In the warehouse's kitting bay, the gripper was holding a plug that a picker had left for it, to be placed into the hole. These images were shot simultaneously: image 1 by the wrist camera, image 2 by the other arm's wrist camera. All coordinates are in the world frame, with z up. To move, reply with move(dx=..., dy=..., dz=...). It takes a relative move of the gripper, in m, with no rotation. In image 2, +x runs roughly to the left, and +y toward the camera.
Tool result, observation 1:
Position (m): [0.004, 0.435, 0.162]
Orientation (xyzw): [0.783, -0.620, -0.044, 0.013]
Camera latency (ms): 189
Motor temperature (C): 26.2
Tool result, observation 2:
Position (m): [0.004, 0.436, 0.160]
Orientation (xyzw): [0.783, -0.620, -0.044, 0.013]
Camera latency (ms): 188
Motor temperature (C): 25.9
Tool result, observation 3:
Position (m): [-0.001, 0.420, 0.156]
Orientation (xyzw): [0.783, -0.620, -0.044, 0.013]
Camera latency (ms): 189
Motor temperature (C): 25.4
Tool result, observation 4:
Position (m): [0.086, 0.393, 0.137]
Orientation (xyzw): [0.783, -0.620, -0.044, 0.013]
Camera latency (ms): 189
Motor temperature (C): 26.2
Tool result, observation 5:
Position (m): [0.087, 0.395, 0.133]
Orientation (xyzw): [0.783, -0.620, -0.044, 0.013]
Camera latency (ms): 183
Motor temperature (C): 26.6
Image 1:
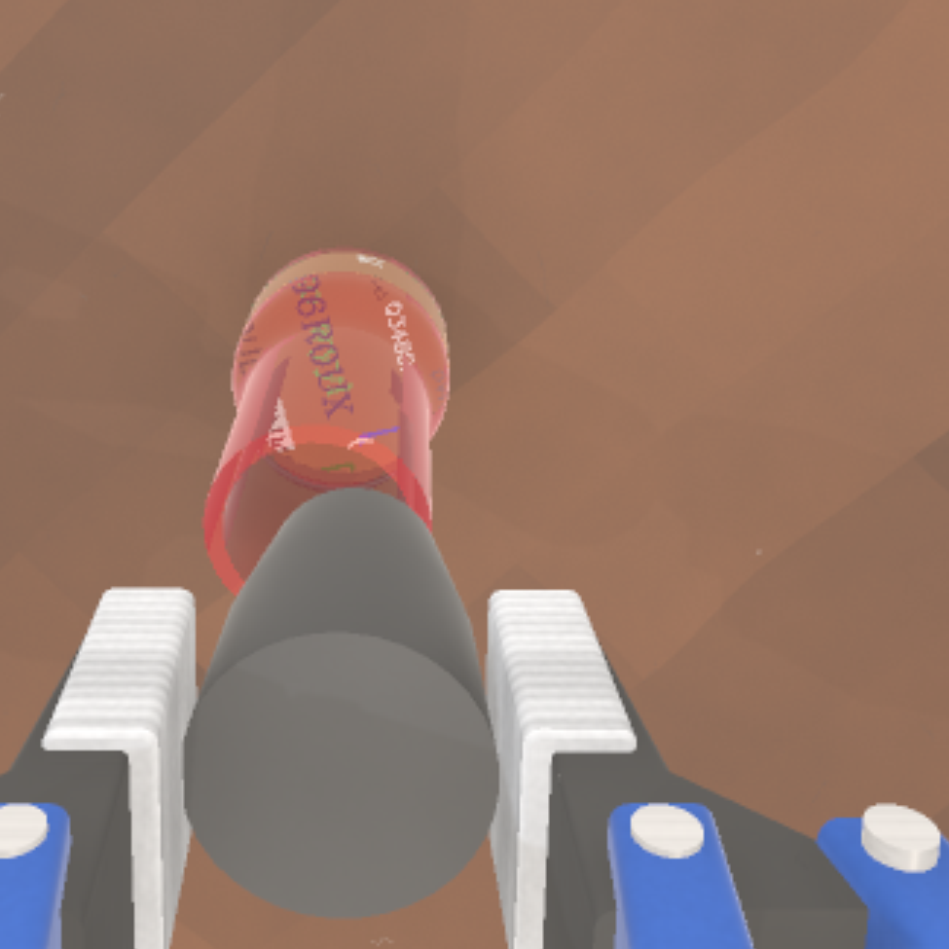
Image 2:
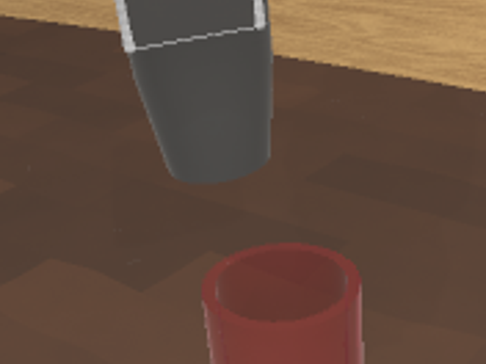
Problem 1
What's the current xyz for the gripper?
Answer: [0.087, 0.395, 0.133]
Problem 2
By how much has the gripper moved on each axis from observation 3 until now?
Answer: [0.088, -0.025, -0.023]
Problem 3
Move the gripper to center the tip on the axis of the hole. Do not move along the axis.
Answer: move(dx=-0.011, dy=0.004, dz=0.000)
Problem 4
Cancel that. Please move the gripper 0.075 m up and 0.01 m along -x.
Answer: move(dx=-0.010, dy=0.000, dz=0.075)
